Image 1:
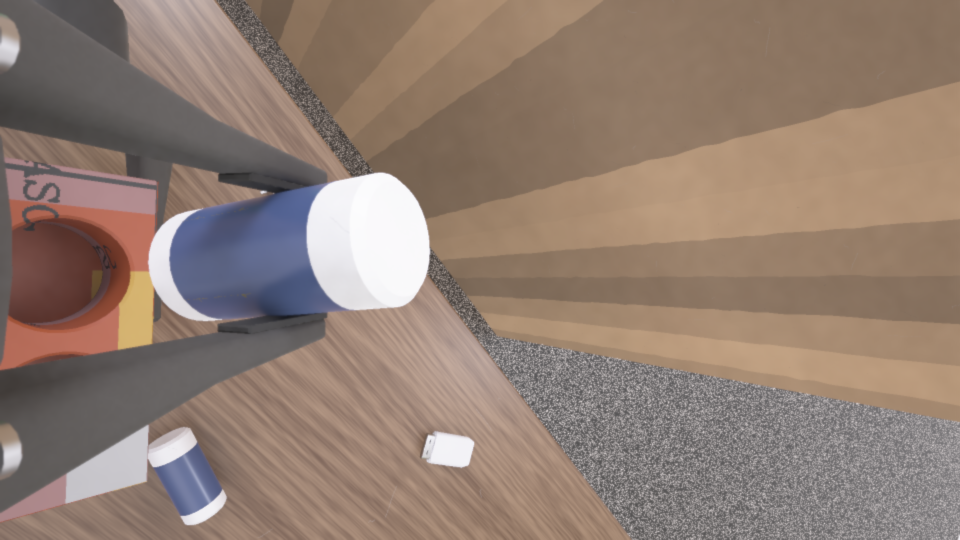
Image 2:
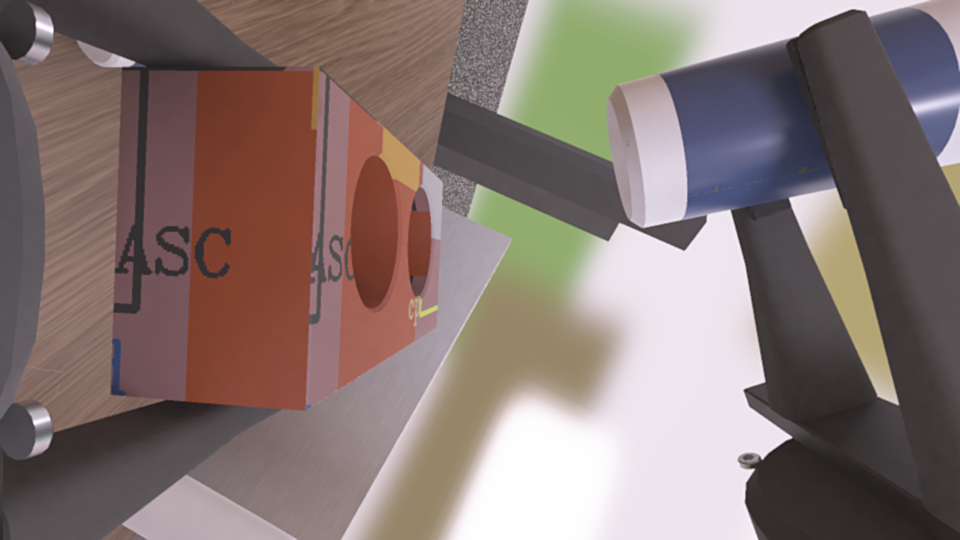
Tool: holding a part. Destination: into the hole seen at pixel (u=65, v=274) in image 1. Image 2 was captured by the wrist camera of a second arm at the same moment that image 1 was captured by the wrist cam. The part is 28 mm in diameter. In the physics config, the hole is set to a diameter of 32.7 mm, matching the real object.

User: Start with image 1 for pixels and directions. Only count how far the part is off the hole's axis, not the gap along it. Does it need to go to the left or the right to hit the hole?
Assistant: left
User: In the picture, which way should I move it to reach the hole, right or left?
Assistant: left
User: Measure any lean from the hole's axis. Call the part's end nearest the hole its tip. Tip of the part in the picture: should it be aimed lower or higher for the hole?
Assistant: higher
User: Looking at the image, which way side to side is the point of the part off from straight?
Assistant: Left
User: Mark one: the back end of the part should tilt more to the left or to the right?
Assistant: left
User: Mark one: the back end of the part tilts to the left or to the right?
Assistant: right
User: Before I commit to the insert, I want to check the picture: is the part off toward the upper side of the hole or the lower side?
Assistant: It's off toward the upper side in the picture.
